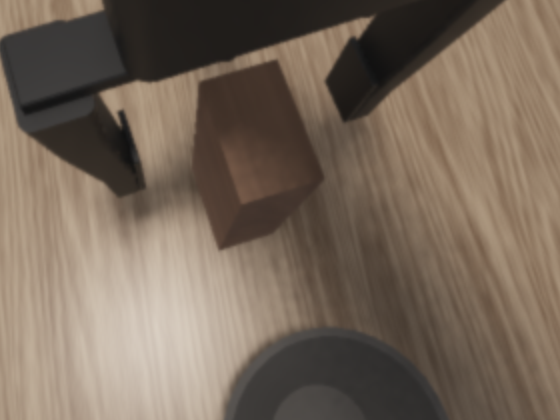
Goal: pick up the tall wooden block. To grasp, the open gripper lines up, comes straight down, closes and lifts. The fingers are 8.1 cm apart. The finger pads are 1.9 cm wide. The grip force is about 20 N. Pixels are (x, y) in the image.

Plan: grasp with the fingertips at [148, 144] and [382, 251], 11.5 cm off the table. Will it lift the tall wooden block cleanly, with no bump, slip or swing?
No
